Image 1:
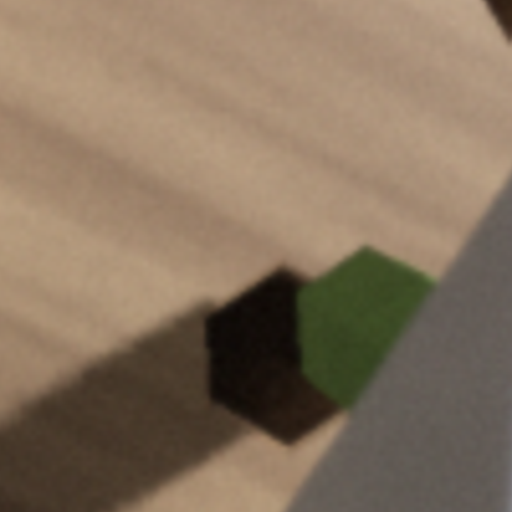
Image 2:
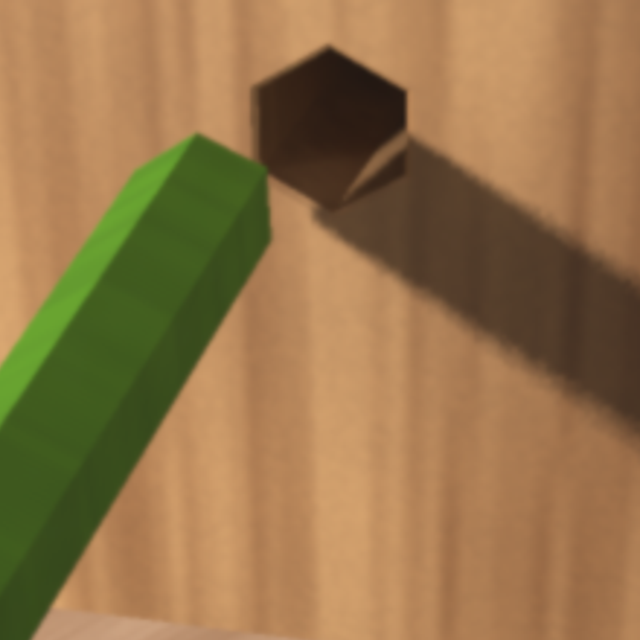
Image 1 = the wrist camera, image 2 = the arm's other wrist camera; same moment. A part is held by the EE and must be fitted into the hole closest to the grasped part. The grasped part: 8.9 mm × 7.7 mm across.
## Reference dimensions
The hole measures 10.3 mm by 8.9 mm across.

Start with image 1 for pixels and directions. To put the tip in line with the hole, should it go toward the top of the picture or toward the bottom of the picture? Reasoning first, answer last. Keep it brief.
Tip at (371, 326), hole at (285, 358)
Gap along the axis ≈ 11.6 mm
Pushed straight in, it lands at (325, 308)
Its miss has a component of 48.8 px toward the top of the picture
Scale that way ≈ 17.62 px/mm
Offset = 48.8 / 17.62 = 2.8 mm
So: Down

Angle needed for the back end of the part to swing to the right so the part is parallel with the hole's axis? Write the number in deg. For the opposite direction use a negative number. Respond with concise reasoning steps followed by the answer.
Tip at (371, 326)
10 mm back along its center line: (404, 349)
If it were straight, that would be at (414, 344)
The difference has a component of 9.8 px to the left
At about 19.29 px/mm, that's 9.8 / 19.29 = 0.5 mm
Its back end leans asin(0.5 / 10) = 3° that way, so its tip points to the right
So: 3

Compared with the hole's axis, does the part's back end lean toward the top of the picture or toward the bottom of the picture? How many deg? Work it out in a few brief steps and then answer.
Tip at (371, 326)
10 mm back along its center line: (404, 349)
If it were straight, that would be at (414, 344)
The difference has a component of 4.9 px toward the bottom of the picture
At about 19.79 px/mm, that's 4.9 / 19.79 = 0.2 mm
Its back end leans asin(0.2 / 10) = 1° that way, so its tip points toward the top of the picture
So: Down, 1°

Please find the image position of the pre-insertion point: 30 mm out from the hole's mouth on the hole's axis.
(408, 420)

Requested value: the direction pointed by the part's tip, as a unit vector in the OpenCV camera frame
[-0.20, -0.20, 0.96]

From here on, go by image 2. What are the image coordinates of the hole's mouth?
(329, 134)

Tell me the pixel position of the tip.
(203, 204)

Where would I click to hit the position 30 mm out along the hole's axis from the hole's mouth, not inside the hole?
(146, 375)

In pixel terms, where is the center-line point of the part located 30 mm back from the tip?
(22, 485)

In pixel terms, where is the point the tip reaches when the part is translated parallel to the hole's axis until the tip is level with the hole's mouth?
(271, 119)

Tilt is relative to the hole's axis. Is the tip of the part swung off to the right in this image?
No.

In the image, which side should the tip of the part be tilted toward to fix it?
Right
